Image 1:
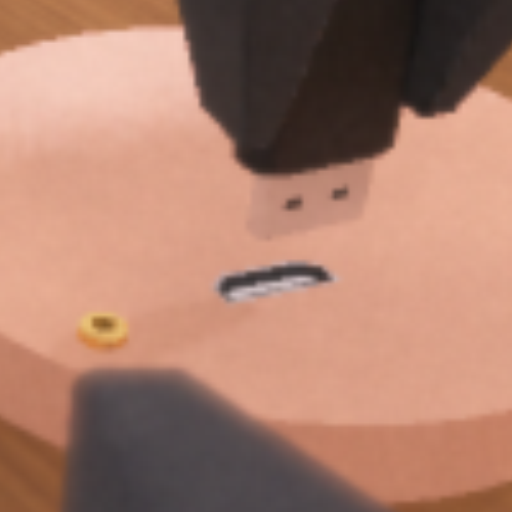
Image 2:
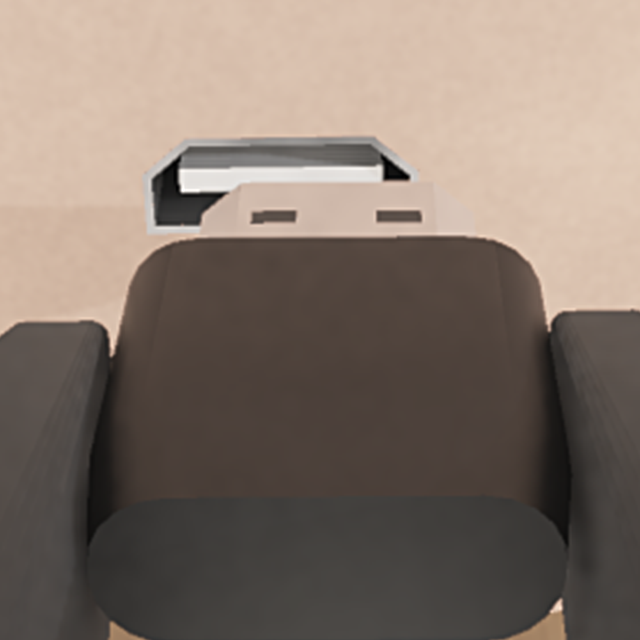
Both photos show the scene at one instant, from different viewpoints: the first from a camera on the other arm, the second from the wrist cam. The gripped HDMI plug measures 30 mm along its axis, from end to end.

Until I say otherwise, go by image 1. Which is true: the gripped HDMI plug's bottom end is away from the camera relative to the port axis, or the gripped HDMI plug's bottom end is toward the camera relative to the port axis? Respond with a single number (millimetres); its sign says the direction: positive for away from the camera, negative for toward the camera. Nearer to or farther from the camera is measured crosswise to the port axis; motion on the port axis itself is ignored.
3

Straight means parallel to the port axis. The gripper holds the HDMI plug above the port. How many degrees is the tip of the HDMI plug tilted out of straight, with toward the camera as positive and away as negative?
-2°

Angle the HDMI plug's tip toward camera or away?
toward

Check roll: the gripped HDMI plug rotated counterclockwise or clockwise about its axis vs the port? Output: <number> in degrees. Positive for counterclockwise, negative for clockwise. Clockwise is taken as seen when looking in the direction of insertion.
0

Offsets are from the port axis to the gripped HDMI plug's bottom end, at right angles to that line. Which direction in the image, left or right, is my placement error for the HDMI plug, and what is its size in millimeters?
Right, 2 mm

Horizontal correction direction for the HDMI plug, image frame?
left

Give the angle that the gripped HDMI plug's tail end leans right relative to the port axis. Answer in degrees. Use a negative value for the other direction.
-1

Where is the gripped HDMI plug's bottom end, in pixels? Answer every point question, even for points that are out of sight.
(299, 221)

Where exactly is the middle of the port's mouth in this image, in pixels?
(271, 280)

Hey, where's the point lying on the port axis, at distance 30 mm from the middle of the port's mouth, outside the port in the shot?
(320, 37)

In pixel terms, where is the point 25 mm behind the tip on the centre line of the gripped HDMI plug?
(338, 18)

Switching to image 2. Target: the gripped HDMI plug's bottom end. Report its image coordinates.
(338, 219)

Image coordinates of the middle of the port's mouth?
(281, 184)

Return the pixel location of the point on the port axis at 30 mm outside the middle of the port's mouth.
(273, 489)

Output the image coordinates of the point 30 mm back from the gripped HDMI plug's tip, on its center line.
(327, 571)

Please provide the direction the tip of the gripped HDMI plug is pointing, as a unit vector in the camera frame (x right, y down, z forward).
[-0.02, -0.57, 0.82]

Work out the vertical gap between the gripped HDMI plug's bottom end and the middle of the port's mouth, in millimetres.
7 mm

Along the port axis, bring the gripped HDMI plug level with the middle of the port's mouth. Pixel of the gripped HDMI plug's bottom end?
(336, 167)

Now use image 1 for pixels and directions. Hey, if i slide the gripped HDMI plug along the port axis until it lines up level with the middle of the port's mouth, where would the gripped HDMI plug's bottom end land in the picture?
(289, 271)

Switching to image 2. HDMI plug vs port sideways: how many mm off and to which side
3 mm, right
